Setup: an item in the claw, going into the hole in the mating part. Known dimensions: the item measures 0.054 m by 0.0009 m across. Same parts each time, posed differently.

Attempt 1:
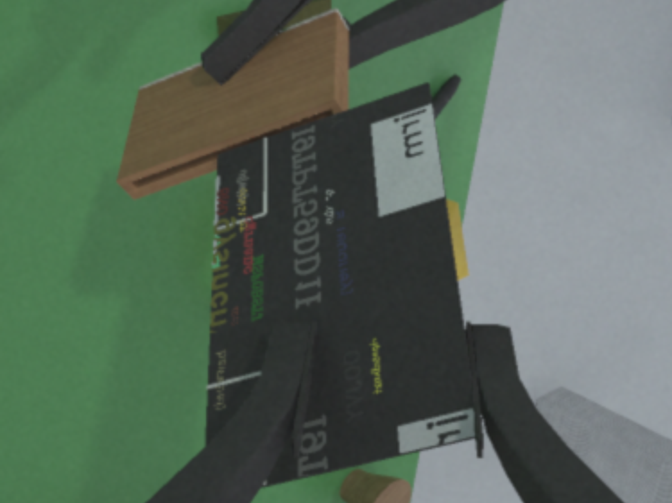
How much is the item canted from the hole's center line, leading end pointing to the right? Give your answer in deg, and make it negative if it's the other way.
-3.7
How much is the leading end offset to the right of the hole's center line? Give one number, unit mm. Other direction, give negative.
21
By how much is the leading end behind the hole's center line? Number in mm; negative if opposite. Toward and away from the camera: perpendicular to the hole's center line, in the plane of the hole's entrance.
-14
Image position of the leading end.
(320, 119)
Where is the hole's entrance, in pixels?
(229, 152)
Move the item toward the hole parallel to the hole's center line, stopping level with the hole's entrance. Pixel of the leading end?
(320, 117)
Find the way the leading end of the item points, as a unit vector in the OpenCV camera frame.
[-0.08, -0.83, 0.56]

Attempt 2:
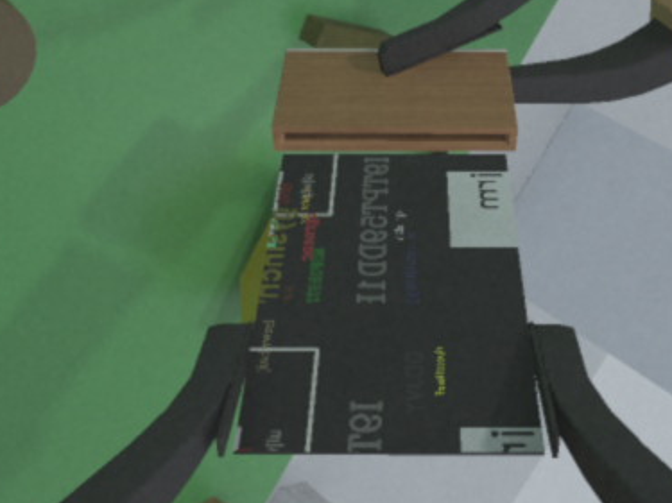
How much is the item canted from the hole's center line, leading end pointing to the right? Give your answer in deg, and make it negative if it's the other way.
0.0
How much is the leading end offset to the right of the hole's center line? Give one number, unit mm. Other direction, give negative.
0
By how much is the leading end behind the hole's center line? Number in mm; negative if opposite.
0
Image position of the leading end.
(394, 155)
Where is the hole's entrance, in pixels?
(394, 139)
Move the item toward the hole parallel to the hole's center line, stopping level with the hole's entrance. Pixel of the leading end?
(394, 139)
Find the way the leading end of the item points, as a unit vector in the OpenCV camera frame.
[0.00, -0.70, 0.71]

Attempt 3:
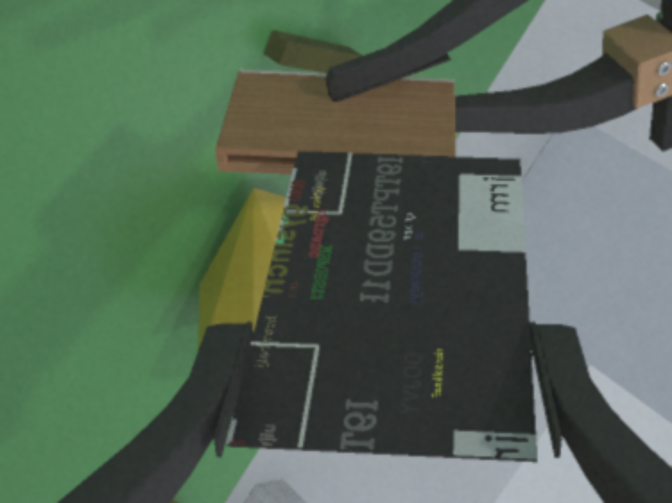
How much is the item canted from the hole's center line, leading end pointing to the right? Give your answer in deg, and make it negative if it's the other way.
1.9
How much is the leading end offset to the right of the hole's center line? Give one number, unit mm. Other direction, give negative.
18
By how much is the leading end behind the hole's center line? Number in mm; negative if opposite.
-9
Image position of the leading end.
(408, 155)
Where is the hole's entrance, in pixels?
(336, 165)
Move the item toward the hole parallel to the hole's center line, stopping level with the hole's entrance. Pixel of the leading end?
(409, 141)
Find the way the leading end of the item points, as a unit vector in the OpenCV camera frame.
[0.06, -0.70, 0.71]

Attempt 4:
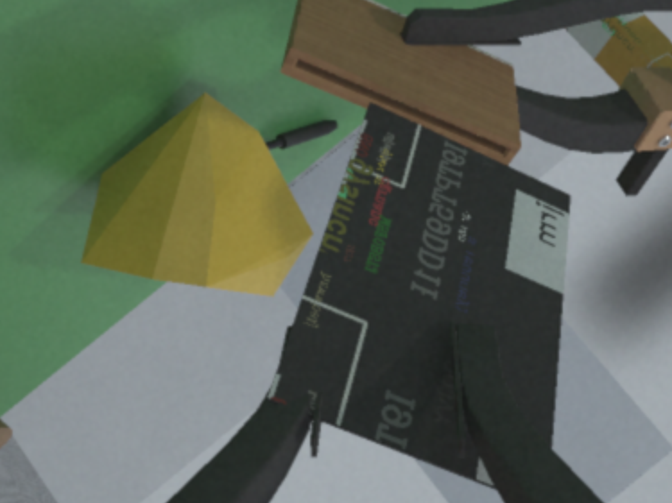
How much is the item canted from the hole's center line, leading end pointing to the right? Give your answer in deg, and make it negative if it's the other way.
8.3
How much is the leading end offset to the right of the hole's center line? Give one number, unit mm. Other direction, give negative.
16
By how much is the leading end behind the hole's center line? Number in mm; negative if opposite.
8
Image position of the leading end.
(472, 150)
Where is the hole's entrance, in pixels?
(404, 110)
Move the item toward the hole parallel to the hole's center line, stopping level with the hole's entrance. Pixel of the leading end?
(471, 137)
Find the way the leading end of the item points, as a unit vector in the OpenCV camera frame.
[0.18, -0.72, 0.67]

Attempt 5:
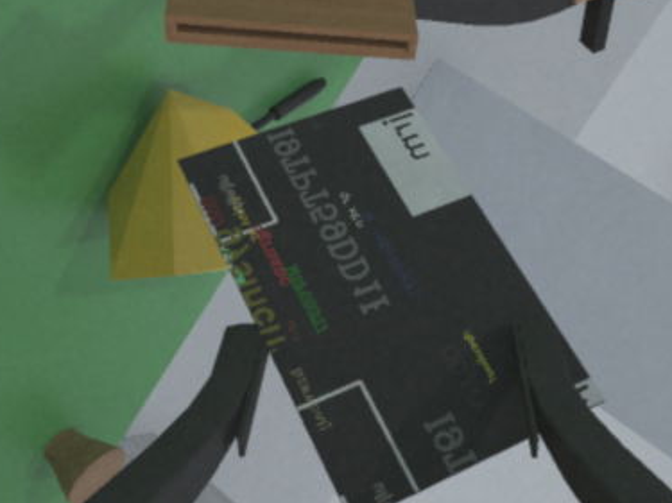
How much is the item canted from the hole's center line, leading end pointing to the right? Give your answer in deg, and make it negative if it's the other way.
-23.7
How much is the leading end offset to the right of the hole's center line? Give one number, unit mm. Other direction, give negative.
0
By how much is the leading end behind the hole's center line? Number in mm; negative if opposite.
3
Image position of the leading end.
(293, 122)
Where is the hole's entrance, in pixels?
(293, 38)
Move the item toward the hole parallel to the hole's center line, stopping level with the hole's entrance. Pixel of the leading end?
(293, 49)
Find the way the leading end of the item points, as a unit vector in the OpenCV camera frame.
[-0.46, -0.79, 0.40]

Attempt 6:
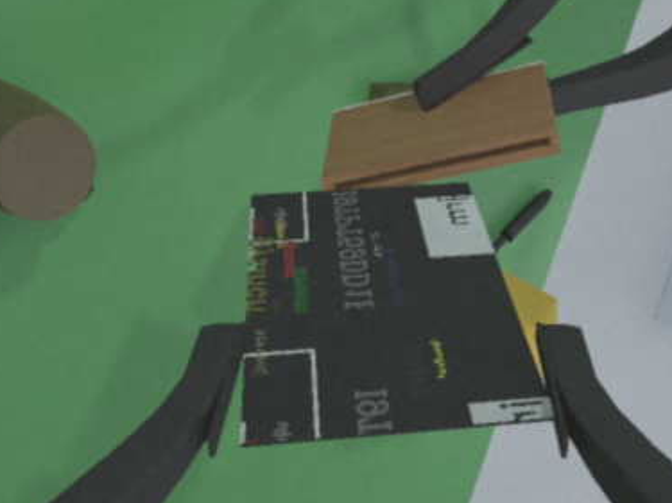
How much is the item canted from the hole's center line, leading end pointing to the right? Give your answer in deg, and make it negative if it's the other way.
-8.2
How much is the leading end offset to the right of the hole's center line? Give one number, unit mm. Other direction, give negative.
-19
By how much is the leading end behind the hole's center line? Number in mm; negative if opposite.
5
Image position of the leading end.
(361, 189)
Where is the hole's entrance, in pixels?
(439, 166)
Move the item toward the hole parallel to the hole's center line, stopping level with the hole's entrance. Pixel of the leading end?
(362, 177)
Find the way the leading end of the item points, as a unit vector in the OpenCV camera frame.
[-0.12, -0.56, 0.82]

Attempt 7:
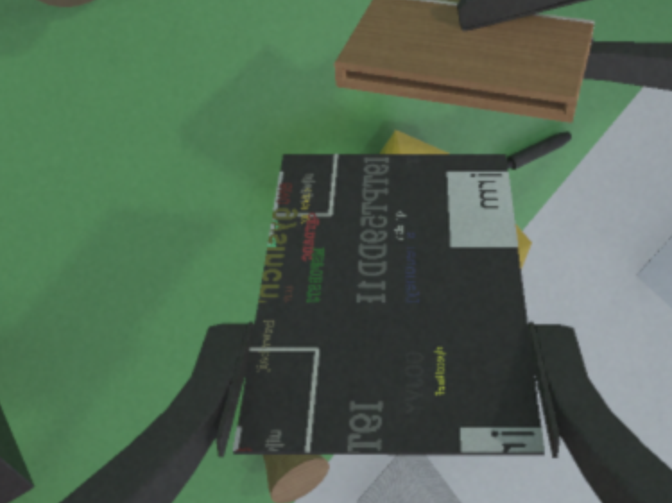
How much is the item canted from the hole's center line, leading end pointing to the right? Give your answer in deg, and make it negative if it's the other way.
-13.9
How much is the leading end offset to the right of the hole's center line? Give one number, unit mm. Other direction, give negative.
-7
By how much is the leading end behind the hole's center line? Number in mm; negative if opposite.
11
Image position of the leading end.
(394, 155)
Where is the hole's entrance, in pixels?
(451, 91)
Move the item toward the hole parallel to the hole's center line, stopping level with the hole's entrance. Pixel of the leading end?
(412, 114)
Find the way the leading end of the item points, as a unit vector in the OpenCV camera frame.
[0.00, -0.70, 0.71]
